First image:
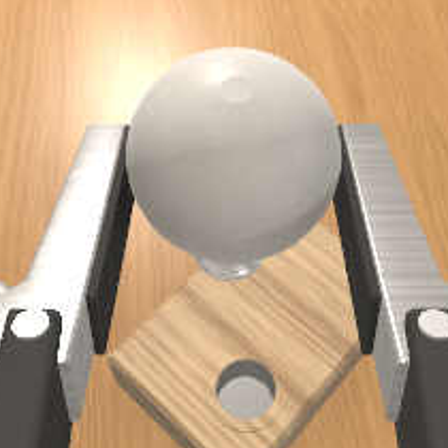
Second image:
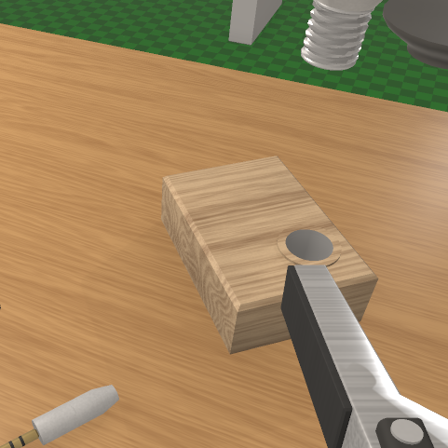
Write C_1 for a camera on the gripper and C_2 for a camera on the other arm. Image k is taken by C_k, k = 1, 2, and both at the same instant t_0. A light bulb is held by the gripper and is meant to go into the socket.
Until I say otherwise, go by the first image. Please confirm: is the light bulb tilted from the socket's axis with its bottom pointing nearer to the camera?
no
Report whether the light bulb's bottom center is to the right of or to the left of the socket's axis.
left
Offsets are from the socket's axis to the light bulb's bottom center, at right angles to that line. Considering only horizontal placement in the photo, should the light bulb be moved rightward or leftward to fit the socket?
It should be moved rightward.
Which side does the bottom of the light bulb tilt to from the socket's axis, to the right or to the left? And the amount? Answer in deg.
2° left
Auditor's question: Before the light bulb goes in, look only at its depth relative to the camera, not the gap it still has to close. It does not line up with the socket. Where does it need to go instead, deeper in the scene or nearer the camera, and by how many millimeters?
Nearer the camera, 8.5 mm
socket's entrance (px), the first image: (245,388)
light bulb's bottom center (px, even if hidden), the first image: (229,247)
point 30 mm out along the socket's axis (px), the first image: (247,354)
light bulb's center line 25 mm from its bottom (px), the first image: (231,193)
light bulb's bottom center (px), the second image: (327,58)
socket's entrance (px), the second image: (309,244)
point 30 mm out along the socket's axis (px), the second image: (326,181)
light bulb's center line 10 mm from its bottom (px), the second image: (337,24)
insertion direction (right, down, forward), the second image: [0.00, 0.70, 0.71]
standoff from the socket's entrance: 74.9 mm
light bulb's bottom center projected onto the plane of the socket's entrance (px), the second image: (283,244)
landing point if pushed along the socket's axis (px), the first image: (230,360)
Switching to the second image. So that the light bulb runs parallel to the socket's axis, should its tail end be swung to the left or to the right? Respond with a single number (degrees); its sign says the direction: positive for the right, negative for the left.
-3
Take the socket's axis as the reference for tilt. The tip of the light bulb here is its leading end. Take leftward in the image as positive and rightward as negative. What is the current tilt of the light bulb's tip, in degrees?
3°
